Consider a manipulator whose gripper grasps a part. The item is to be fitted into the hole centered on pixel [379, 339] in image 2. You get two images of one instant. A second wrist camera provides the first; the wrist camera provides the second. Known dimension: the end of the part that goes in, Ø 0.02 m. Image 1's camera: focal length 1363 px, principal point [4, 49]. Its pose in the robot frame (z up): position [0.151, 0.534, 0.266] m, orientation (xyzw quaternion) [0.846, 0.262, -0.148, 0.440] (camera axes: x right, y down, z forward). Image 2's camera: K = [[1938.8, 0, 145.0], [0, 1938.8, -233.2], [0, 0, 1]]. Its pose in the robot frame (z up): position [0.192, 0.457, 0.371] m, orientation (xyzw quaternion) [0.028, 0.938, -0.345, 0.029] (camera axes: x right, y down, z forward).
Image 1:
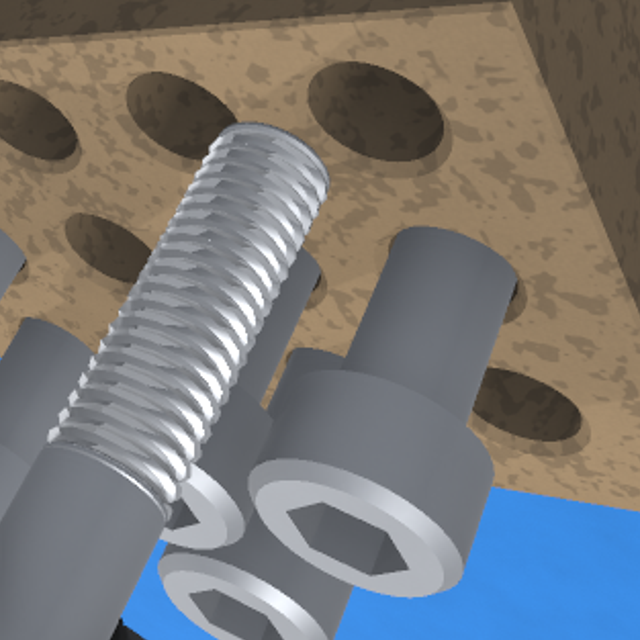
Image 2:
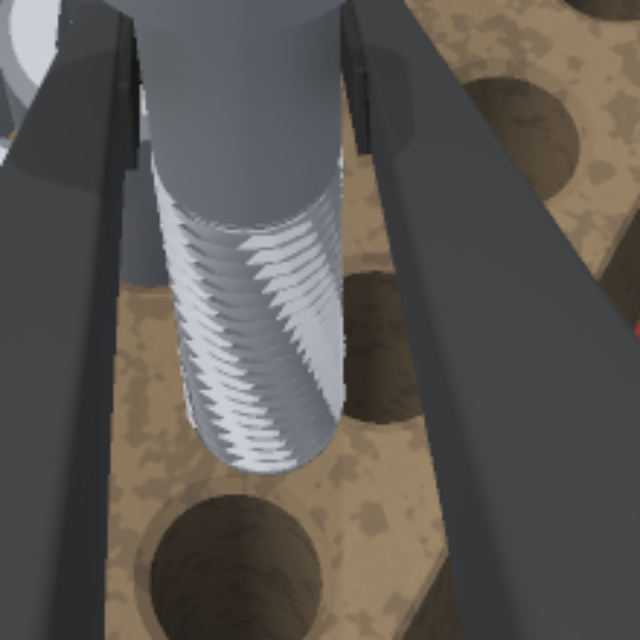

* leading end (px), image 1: [273, 161]
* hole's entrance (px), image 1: [177, 124]
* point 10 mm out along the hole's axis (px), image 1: [152, 168]
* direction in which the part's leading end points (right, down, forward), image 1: [0.49, -0.69, 0.54]
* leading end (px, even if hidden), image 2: [265, 402]
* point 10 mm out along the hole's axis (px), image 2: [380, 305]
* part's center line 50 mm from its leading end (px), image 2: [250, 198]
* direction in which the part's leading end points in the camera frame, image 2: [0.08, 0.68, 0.73]
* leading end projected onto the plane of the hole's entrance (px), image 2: [265, 404]
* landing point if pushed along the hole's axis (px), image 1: [275, 159]
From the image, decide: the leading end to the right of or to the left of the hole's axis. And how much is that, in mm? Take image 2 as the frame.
left, 14.5 mm
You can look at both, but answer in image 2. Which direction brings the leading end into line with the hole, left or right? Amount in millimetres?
right, 14.5 mm
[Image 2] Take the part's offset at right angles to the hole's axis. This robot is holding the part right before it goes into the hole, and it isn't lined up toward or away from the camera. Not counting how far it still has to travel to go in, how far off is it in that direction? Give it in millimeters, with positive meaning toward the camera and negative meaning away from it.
+8.7 mm
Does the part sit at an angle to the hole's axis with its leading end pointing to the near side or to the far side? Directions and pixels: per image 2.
near side
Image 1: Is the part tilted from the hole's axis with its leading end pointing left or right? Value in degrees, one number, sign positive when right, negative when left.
0
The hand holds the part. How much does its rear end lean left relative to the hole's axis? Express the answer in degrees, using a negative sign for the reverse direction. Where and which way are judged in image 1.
0
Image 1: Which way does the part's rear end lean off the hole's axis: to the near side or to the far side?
far side
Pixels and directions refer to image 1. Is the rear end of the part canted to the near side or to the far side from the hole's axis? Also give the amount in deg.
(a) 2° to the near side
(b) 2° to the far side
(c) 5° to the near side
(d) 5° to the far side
b
